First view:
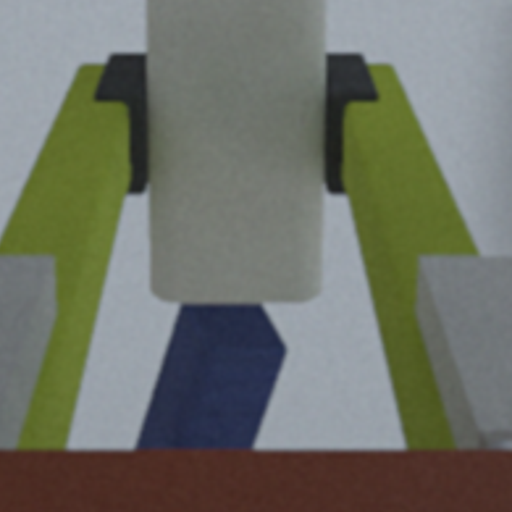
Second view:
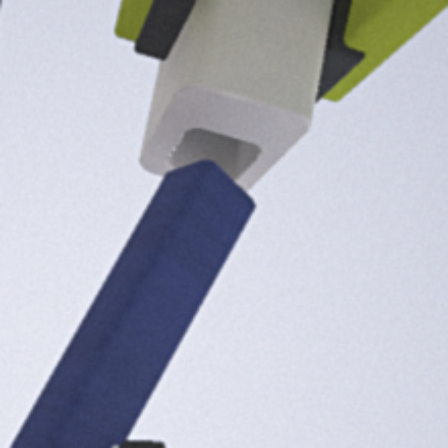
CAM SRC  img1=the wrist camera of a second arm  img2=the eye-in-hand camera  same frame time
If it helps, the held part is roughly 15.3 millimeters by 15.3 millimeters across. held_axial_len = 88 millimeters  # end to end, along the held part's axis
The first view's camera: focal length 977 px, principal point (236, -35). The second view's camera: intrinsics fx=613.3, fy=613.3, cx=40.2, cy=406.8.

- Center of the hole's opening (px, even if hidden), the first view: (239, 248)
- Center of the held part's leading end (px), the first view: (235, 320)
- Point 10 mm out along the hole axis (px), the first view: (239, 304)
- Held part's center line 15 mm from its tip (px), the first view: (209, 397)
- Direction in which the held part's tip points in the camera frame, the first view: [0.29, -0.93, -0.22]
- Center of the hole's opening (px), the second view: (212, 157)
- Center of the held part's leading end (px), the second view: (211, 187)
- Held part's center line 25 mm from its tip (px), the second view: (150, 295)
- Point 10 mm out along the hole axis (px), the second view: (203, 201)
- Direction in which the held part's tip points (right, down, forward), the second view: [0.49, -0.87, 0.07]
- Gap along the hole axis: 9.9 mm
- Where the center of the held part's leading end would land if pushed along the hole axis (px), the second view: (220, 142)
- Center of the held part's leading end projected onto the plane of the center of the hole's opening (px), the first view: (235, 263)
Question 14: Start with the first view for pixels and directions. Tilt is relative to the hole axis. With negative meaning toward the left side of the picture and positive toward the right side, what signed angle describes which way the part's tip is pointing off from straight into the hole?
+17°
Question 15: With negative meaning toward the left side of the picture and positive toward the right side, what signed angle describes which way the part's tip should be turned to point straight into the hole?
-17°
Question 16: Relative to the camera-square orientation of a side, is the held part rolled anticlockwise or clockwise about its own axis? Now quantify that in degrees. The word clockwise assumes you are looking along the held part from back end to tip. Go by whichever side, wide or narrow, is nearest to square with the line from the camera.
31 degrees clockwise
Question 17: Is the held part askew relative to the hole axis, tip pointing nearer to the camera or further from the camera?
Nearer
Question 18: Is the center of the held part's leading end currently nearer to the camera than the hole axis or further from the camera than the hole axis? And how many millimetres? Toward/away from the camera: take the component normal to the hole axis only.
5.6 mm nearer
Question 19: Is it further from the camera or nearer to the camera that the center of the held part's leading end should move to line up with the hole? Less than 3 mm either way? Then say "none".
Further
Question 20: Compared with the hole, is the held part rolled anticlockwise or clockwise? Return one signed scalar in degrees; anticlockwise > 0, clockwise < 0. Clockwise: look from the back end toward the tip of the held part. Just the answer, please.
-21
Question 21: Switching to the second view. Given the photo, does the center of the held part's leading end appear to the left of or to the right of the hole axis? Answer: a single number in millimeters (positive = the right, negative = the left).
+1.0
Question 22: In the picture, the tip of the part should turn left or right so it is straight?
left
